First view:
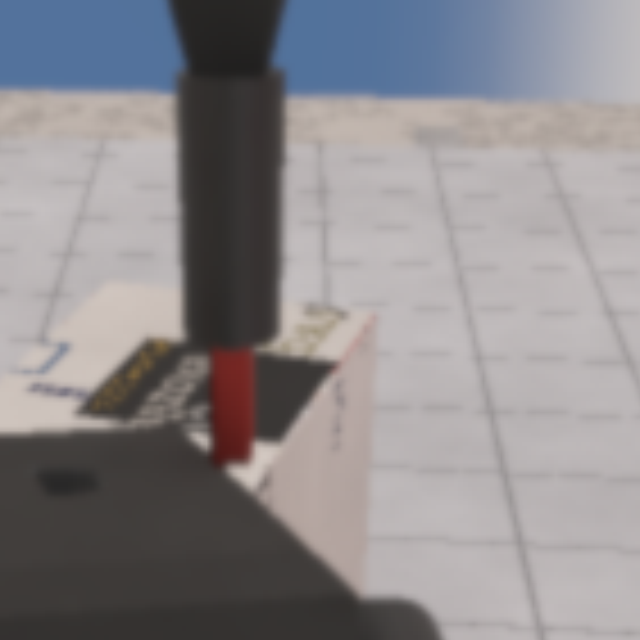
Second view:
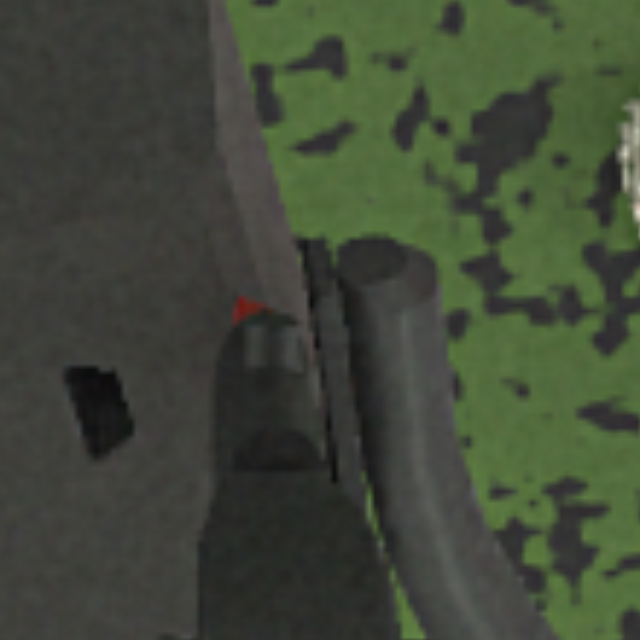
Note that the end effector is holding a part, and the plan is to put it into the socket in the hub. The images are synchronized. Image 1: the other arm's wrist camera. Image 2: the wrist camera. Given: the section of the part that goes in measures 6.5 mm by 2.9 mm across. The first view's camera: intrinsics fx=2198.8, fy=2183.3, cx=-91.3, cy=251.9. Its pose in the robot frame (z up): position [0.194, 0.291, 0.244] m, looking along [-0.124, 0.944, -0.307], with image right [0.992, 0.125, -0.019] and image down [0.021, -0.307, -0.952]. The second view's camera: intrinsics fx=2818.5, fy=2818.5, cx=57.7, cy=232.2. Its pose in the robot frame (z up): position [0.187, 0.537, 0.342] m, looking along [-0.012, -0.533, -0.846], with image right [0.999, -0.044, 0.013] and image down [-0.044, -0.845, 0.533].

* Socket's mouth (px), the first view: [69, 479]
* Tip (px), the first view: [232, 458]
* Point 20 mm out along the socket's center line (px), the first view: [63, 178]
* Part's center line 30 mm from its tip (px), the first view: [229, 12]
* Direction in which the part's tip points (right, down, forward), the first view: [0.03, 0.99, 0.15]
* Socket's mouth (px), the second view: [101, 410]
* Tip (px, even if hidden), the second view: [256, 337]
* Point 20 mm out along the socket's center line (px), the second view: [97, 557]
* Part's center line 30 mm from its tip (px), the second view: [277, 561]
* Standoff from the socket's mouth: 0.2 mm
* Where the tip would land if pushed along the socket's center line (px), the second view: [256, 336]
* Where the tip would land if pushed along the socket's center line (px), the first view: [232, 460]

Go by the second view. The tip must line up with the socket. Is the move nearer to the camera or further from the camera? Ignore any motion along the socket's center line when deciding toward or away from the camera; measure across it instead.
Further

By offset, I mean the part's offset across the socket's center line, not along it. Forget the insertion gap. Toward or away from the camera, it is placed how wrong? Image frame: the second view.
Too much toward the camera

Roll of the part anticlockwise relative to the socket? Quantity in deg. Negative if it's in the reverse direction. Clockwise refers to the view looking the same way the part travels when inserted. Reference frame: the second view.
-17

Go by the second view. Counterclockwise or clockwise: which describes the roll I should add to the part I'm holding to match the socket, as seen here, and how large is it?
Counterclockwise, 17°.
